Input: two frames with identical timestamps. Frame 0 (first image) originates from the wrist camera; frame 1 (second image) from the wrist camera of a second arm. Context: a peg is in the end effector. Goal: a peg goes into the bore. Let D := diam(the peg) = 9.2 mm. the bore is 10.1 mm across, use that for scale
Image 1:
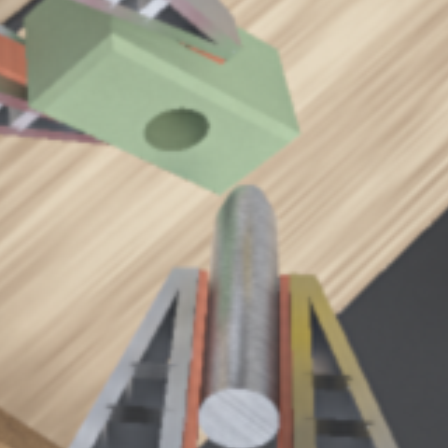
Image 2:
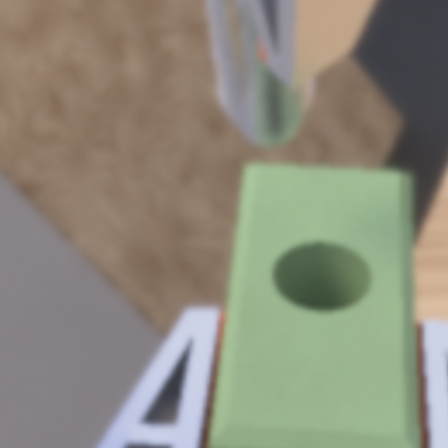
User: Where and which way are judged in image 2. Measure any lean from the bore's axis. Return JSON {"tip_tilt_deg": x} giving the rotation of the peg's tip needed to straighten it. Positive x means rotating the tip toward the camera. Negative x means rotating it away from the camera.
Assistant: {"tip_tilt_deg": 20}
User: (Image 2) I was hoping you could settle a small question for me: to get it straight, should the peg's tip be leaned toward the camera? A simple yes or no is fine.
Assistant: Yes
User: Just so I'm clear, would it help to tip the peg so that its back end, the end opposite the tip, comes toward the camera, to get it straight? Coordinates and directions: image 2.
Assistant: No
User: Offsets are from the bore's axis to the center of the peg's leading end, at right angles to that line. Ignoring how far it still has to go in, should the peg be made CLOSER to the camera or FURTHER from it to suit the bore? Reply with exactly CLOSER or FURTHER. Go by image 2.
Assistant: CLOSER
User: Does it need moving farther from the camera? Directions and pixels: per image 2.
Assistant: No.
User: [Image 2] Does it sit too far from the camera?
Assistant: Yes.
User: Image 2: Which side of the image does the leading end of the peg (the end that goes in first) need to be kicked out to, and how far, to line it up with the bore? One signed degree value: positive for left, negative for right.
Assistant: 4°
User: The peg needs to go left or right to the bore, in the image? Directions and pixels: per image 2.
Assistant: Right
